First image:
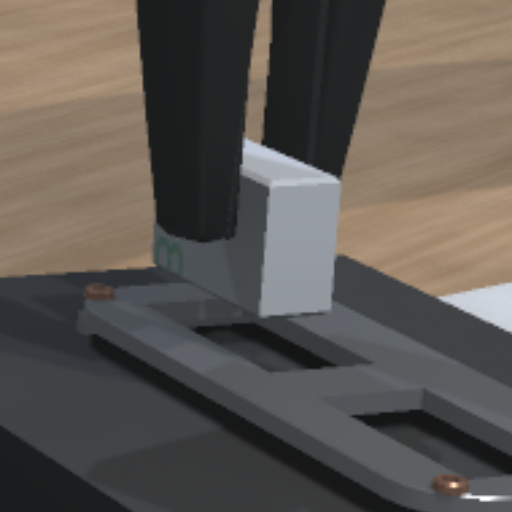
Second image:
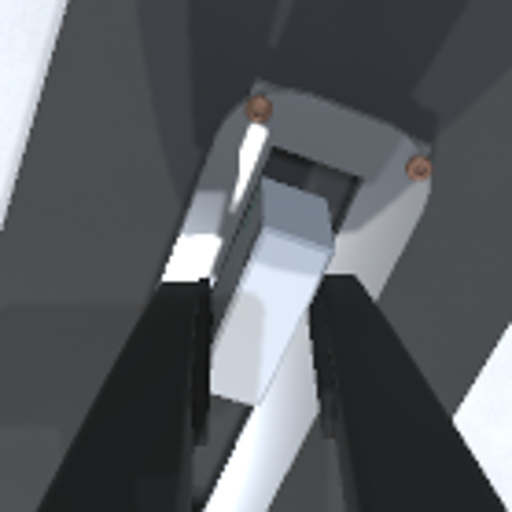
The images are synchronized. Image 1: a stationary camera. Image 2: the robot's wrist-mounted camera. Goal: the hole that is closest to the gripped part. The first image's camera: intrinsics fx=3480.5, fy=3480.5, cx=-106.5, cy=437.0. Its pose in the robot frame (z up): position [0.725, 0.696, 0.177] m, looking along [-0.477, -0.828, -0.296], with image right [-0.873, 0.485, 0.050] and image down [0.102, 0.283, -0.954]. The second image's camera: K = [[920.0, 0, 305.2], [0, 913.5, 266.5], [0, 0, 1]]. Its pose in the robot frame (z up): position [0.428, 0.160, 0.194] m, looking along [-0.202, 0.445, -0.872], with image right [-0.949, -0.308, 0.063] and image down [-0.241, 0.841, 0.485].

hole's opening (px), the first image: (256, 333)
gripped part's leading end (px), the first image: (238, 290)
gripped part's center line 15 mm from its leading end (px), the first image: (245, 201)
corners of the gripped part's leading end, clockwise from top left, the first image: (158, 267), (217, 262), (322, 314), (260, 319)
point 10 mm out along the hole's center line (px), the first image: (261, 274)
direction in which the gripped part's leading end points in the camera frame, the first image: [-0.04, 0.95, 0.30]
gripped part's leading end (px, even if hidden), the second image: (260, 263)
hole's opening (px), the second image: (279, 250)
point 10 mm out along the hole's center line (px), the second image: (281, 274)
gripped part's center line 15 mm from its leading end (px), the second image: (261, 301)
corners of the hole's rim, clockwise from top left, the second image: (272, 145), (364, 178), (285, 343), (199, 317)
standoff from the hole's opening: 7.7 mm
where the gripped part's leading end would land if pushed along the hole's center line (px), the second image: (259, 245)
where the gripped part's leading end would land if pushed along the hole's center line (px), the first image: (235, 335)
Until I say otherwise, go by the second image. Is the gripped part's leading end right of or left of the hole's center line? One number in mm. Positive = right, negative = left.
-4.0
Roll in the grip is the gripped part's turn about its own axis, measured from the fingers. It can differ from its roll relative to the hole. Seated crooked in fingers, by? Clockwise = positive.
+23°
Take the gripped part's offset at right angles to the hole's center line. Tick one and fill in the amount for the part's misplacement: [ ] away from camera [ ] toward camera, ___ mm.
Toward camera, 1.5 mm
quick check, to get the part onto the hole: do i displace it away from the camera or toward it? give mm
away from the camera, 1.5 mm
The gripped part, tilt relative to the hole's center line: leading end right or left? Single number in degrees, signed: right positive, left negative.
0
